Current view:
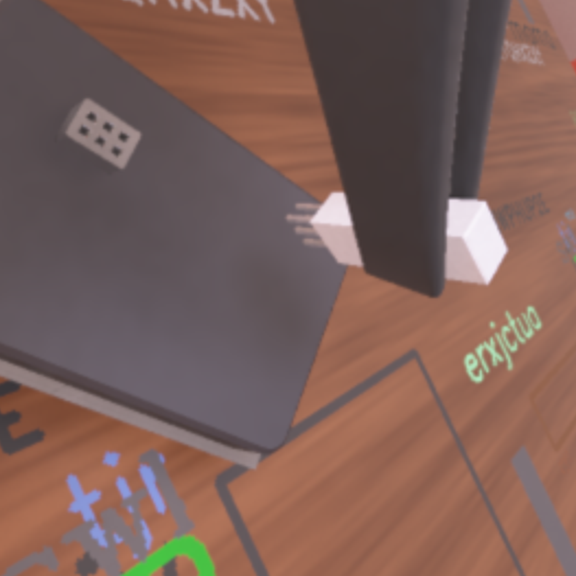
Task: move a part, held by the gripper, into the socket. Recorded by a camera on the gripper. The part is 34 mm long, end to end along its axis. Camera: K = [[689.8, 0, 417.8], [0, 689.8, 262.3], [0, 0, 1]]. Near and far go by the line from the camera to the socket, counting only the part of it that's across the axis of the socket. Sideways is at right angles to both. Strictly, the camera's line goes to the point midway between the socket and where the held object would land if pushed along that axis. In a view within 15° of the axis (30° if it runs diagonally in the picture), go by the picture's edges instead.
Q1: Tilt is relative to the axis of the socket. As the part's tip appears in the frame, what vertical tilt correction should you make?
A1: Tip tilted down

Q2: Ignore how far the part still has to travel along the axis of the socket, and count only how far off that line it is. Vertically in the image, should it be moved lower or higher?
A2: Higher

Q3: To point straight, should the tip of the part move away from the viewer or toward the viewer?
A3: away

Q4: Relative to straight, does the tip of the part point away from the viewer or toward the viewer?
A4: toward

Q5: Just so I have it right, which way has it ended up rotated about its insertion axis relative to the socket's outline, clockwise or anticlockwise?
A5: Clockwise

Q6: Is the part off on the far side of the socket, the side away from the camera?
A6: Yes

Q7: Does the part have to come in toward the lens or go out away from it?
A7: in

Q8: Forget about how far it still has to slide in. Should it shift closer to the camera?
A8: Yes
